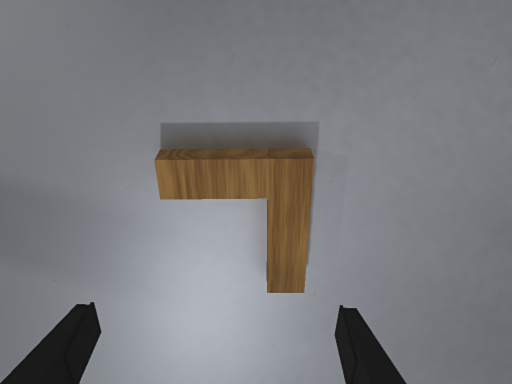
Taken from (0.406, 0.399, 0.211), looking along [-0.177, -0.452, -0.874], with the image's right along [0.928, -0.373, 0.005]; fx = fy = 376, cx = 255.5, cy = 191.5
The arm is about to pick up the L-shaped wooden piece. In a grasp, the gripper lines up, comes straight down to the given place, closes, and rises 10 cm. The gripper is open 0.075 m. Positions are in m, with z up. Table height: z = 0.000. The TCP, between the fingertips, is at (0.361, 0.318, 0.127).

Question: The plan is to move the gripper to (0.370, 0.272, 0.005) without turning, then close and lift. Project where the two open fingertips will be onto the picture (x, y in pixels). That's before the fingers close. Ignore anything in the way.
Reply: (217, 213) and (333, 215)

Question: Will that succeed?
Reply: Yes

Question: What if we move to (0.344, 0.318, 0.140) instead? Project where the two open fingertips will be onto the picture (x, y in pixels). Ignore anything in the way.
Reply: (31, 368) and (288, 370)

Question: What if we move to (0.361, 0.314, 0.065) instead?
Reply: (151, 217) and (313, 220)

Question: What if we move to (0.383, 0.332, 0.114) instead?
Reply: (147, 238) and (384, 242)

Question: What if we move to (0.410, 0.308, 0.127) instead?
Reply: (255, 294) and (501, 297)

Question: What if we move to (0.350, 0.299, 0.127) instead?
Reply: (101, 362) and (320, 364)

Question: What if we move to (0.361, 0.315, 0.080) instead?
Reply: (141, 235) and (317, 238)

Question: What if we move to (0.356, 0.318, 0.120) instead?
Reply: (92, 304) and (318, 307)
